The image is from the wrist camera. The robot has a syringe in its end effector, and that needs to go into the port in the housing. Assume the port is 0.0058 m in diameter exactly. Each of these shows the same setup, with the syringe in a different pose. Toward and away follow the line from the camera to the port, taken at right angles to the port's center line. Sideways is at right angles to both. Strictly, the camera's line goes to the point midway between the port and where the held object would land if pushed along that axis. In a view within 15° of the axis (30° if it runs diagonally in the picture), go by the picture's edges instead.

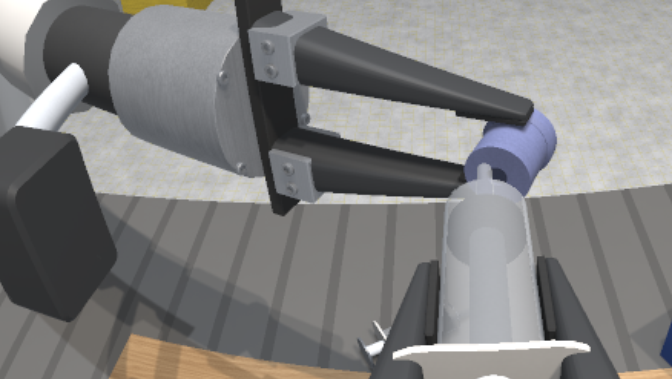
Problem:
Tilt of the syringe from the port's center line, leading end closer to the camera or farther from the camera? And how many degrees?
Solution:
farther, 10 degrees

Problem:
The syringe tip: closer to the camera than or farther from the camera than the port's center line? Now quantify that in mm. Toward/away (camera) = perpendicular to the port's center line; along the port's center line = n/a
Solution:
closer, 2.0 mm
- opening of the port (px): (496, 176)
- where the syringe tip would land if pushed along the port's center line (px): (487, 164)

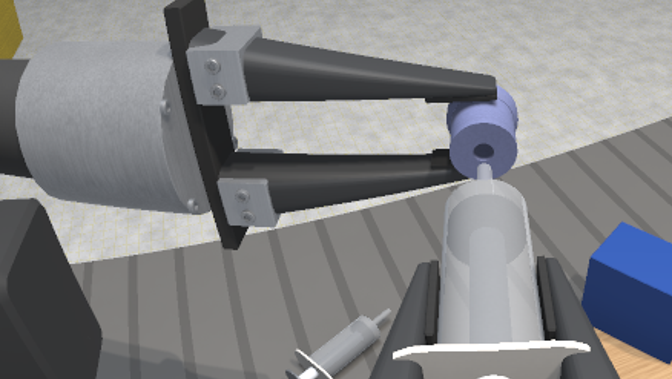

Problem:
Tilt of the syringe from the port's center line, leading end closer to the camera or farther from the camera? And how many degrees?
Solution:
0 degrees

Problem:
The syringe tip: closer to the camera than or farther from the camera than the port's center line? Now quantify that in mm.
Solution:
0.0 mm
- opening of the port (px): (483, 152)
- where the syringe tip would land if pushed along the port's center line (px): (483, 152)

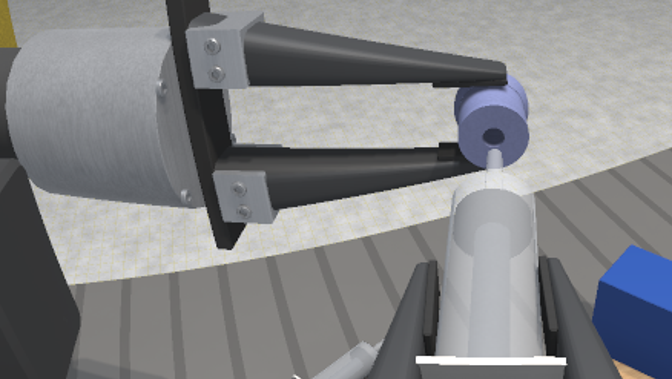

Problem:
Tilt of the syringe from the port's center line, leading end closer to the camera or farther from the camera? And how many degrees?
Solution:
closer, 10 degrees

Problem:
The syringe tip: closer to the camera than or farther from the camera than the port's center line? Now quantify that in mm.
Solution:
farther, 3.4 mm
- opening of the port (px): (493, 137)
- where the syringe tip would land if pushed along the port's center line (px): (494, 149)

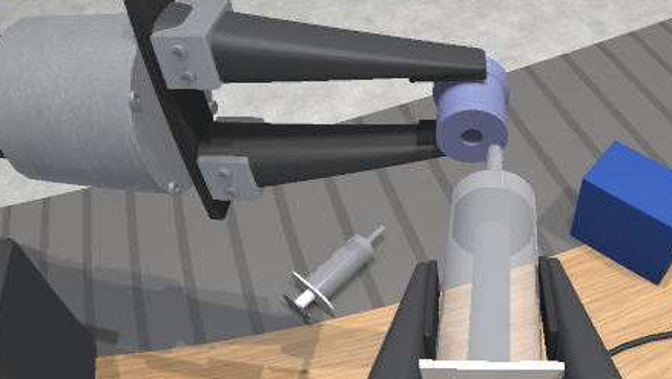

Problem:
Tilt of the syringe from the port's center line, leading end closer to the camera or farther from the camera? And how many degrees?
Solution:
farther, 4 degrees

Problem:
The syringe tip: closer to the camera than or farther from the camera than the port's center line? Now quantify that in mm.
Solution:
farther, 2.6 mm
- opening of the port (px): (471, 137)
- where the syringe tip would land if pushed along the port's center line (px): (494, 143)

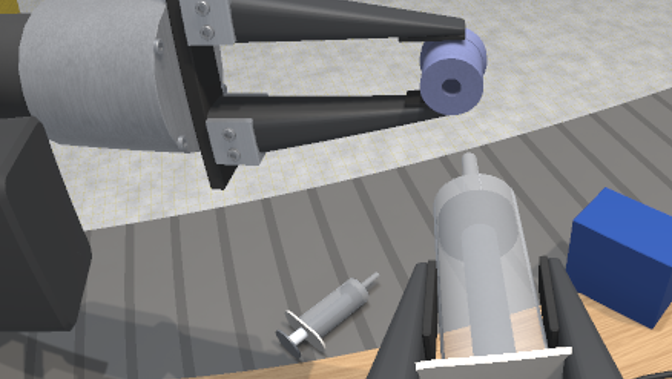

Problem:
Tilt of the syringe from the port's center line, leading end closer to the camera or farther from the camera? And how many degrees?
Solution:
closer, 3 degrees

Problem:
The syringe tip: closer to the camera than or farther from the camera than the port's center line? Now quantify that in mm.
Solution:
farther, 7.3 mm
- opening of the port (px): (451, 87)
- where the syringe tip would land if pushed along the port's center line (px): (468, 109)

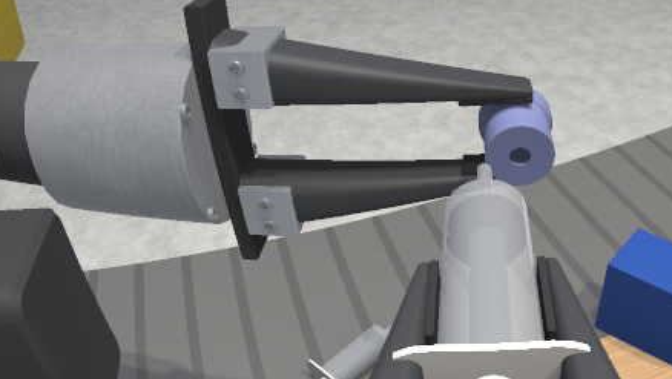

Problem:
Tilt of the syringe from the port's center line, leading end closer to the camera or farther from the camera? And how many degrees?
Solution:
closer, 1 degree

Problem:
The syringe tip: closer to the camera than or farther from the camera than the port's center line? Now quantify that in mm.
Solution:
farther, 1.3 mm
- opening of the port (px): (520, 156)
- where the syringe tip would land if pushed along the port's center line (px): (483, 164)

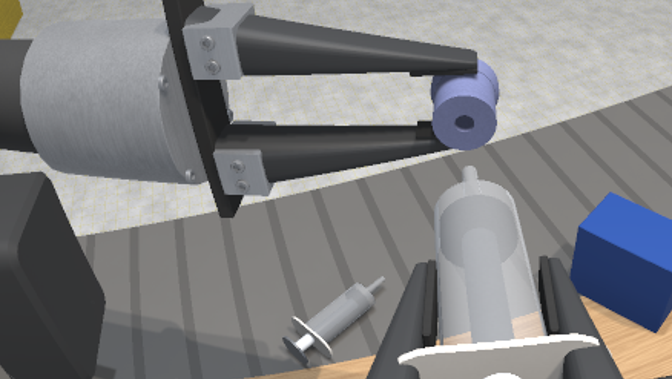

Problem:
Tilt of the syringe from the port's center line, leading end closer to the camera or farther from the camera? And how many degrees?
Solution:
farther, 4 degrees

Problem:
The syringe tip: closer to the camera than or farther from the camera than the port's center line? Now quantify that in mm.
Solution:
farther, 2.7 mm
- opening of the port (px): (464, 123)
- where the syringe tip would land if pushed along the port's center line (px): (469, 131)

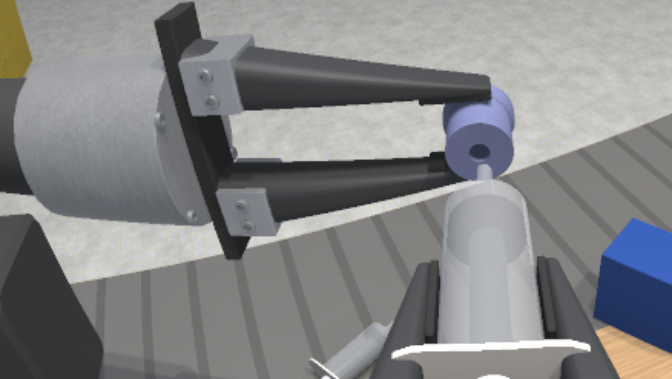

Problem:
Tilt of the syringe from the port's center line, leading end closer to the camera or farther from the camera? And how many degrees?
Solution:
0 degrees

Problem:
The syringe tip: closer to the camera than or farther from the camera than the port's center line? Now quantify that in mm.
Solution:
farther, 1.2 mm
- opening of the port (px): (479, 153)
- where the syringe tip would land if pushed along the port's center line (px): (483, 156)
